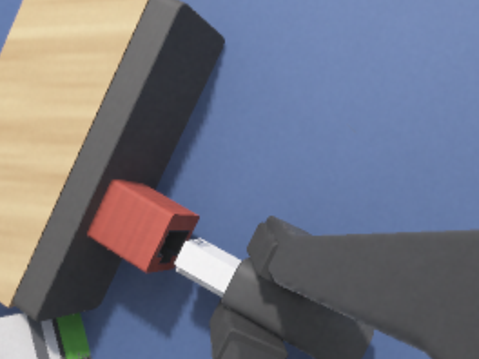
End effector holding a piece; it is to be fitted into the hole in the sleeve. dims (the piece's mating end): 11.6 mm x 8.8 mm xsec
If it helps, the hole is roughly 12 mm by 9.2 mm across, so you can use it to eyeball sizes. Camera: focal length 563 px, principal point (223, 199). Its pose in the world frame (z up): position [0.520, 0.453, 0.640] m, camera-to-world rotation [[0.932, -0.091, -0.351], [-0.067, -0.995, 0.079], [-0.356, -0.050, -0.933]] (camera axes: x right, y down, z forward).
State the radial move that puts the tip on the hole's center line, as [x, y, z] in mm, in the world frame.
[0.0, 0.0, 0.8]
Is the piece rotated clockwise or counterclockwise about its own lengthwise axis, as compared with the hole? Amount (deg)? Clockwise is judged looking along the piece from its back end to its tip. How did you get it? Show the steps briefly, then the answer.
Across its tip, its midline runs from (180, 265) to (194, 235)
Matched to the hole, that would run from (180, 265) to (194, 235)
So it's rolled about 0°
=> 0°
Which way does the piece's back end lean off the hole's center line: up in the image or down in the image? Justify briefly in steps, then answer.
Tip at (187, 250)
30 mm back along its center line: (290, 308)
If it were straight, that would be at (287, 310)
The difference has a component of 3.7 px up in the image
At about 4.12 px/mm, that's 3.7 / 4.12 = 0.9 mm
Its back end leans asin(0.9 / 30) = 2° that way, so its tip points down in the image
=> up
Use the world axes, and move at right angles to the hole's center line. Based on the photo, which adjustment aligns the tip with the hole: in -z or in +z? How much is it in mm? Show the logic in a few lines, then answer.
Move down in the image ≈ 0.2 mm, along [-0.52, -0.82, 0.24]
Move away from the camera ≈ -0.8 mm, along [-0.13, -0.21, -0.97]
z: 0.2 × 0.24 + -0.8 × -0.97 = 0.8 mm
=> +z, 0.8 mm
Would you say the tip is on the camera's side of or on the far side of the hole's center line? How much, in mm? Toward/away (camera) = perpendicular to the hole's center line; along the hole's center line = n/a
far side, 0.8 mm
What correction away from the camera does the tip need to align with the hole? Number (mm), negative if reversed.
-0.8
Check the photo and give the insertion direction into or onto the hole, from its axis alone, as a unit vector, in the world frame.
[-0.85, 0.53, 0.00]
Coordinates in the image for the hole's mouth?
(173, 243)
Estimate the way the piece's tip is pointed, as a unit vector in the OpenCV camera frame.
[-0.86, -0.45, 0.26]
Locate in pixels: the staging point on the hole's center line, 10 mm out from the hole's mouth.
(205, 262)
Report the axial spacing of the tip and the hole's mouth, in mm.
4.0 mm
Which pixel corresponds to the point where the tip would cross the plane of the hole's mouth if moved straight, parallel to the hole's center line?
(175, 243)
